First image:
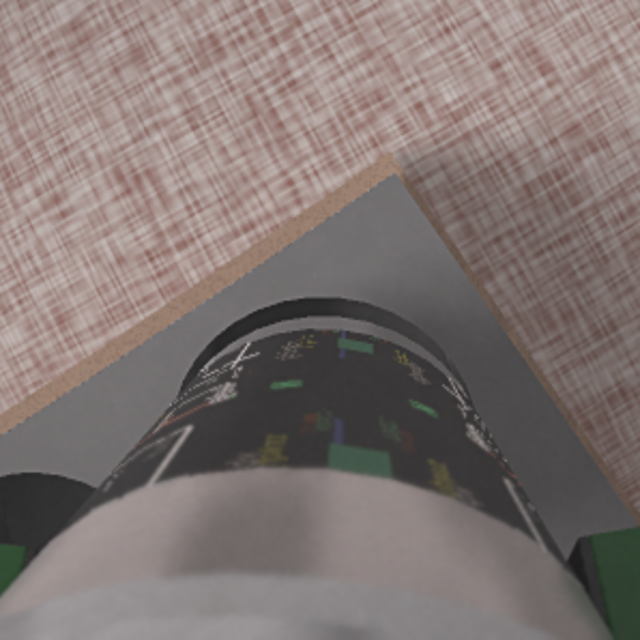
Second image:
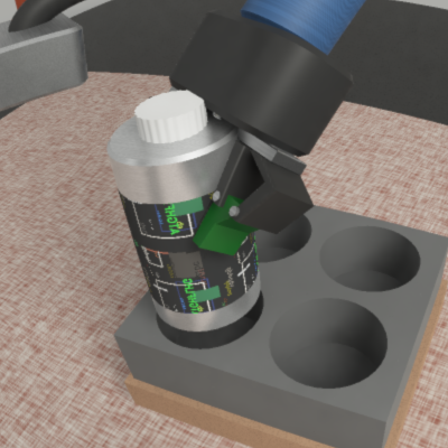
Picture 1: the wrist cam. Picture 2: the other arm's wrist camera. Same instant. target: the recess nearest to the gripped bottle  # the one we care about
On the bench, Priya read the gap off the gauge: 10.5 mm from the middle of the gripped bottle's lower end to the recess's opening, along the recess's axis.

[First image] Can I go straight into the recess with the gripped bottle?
Yes. It's lined up and straight, so push it straight in.
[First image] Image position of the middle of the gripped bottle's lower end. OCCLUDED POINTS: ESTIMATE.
(325, 468)
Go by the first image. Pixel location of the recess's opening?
(323, 447)
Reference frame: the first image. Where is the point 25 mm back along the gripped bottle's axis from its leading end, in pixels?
(321, 515)
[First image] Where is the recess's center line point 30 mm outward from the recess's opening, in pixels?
(318, 499)
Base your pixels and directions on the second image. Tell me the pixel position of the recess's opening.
(209, 306)
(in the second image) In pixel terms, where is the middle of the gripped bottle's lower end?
(207, 292)
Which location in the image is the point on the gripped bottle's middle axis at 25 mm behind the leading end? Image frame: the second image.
(200, 261)
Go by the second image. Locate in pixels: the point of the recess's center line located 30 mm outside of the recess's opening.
(200, 270)
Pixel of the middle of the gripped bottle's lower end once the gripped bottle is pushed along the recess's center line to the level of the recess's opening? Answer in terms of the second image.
(210, 305)
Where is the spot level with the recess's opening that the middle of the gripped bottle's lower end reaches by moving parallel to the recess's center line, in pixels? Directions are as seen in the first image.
(327, 451)
